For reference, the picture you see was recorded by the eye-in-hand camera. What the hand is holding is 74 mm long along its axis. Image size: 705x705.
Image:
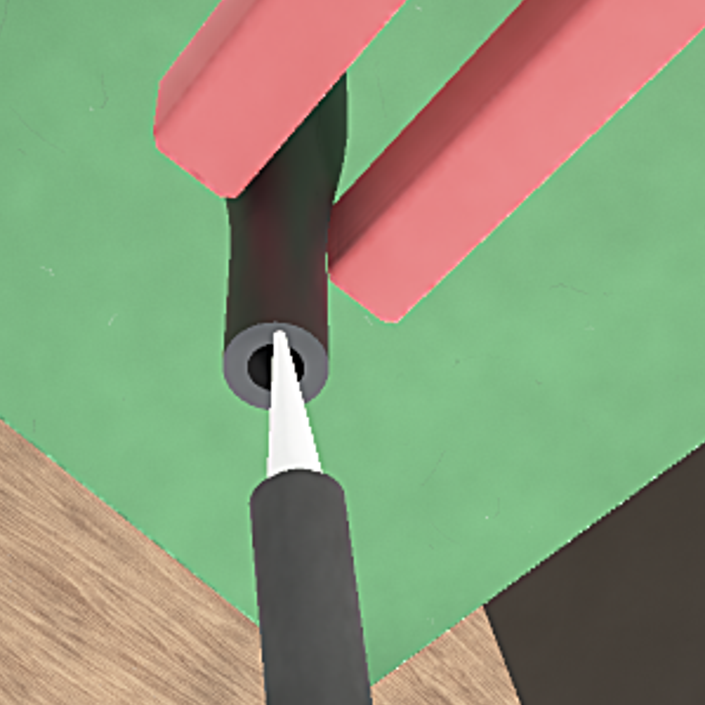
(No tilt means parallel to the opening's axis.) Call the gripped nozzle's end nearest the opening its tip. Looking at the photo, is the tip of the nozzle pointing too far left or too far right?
It's pointing too far left.
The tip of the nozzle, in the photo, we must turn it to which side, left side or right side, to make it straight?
right
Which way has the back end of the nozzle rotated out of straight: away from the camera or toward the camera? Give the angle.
Away from the camera, 8°
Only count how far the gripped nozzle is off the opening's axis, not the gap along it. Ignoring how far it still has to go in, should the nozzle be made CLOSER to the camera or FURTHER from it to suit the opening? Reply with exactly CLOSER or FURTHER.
FURTHER
